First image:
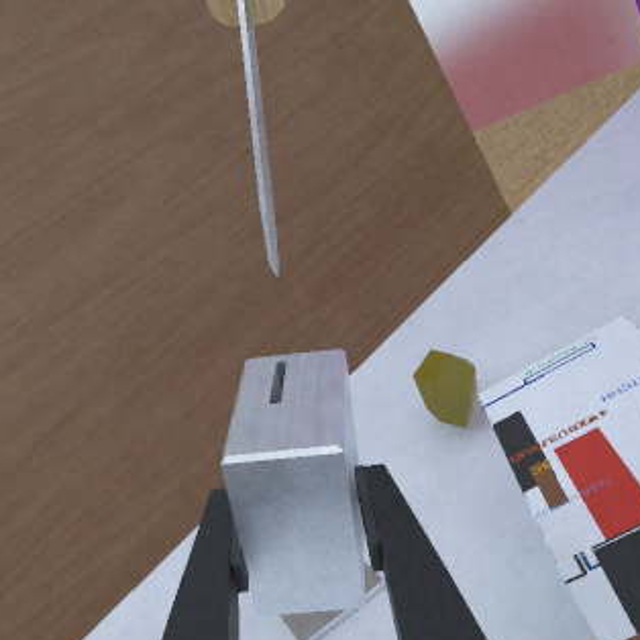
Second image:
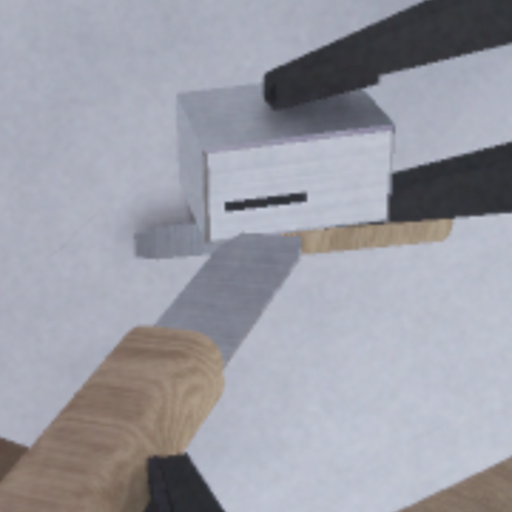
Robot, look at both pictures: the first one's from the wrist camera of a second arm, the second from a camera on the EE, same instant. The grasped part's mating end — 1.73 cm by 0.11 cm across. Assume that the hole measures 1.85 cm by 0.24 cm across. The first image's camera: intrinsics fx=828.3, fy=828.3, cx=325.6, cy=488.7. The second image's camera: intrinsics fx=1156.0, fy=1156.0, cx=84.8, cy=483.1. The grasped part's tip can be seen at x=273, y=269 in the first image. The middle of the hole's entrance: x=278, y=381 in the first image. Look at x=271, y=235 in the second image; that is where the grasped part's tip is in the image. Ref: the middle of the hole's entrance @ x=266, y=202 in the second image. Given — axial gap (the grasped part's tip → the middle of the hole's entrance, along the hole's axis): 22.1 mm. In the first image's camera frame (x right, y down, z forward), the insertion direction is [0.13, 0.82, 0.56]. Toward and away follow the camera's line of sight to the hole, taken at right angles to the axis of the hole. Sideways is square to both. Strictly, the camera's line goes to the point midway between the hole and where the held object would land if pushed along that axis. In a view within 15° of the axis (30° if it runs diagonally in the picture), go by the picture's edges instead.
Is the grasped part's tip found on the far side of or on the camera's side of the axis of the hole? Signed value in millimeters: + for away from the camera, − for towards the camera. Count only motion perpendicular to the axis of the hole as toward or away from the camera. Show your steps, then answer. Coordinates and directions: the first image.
The first image: tip at x=273, y=269, hole at x=278, y=381
The second image: tip at x=271, y=235, hole at x=266, y=202
Let g be the gap along the axis, d the offset away from the first image's camera, and s the offset to the right in the first image
s ≈ 3.0 mm
In the first image it looks 21.4 mm out along the axis: 0.9 g + 0.44 d = 21.4
In the second image it looks -2.3 mm across the axis (right is positive): -0.95 d + 0.32 s = -2.3
Solving: g = 22.1 mm, d = 3.4 mm
Answer: +3.4

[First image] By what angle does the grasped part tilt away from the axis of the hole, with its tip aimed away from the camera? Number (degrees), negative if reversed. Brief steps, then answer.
If it were straight, the grasped part would be seen about 71° from end-on
It's seen about 103° from end-on
Its back end leans 103 - 71 = 32° away from the camera, so its tip points towards the camera
Answer: -32

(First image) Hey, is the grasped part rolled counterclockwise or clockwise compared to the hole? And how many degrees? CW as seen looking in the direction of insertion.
counterclockwise, 3 degrees

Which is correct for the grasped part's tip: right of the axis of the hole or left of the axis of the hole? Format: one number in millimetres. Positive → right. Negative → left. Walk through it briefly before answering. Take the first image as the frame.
Tip at x=273, y=269, hole at x=278, y=381
Gap along the axis ≈ 22.1 mm
Pushed straight in, it lands at x=291, y=372
Its miss has a component of 14.3 px right
Scale that way ≈ 4.85 px/mm
Offset = 14.3 / 4.85 = 2.9 mm
Answer: +2.9
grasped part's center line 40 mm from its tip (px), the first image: x=251, y=59
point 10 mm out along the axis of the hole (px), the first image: x=270, y=336
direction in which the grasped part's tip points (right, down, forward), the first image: [0.11, 0.99, 0.04]
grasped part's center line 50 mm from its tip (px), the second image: x=177, y=359
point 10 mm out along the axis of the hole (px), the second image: x=276, y=220
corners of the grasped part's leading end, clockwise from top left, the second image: x=242, y=232, x=301, y=236, x=301, y=239, x=242, y=234
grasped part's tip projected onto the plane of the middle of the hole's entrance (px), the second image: x=249, y=193

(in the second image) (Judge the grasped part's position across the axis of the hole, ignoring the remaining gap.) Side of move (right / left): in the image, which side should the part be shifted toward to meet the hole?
Right

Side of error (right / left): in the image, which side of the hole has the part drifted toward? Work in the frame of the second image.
Left
